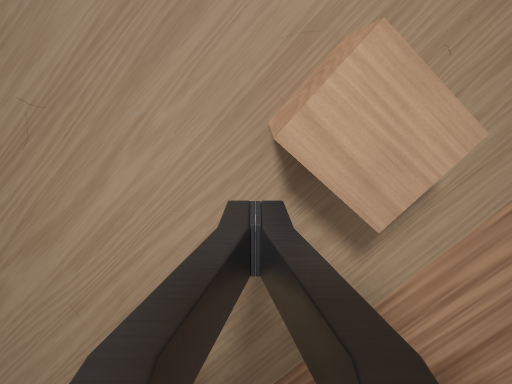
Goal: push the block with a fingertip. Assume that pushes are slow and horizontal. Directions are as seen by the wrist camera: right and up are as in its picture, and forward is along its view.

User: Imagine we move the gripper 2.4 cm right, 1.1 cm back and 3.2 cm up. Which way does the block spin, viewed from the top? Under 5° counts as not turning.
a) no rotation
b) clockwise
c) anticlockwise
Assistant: b

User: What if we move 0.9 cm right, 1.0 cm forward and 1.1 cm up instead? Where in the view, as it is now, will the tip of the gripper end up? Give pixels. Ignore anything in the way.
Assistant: (278, 193)

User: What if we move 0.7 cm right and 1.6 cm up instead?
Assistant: (276, 180)

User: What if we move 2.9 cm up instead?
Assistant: (255, 143)

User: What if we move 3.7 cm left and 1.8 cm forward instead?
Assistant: (162, 221)

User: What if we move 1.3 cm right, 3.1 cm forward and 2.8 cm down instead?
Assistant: (284, 281)

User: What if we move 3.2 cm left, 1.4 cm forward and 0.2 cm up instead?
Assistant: (172, 216)

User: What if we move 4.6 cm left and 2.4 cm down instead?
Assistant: (123, 295)

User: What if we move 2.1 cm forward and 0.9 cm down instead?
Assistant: (255, 242)
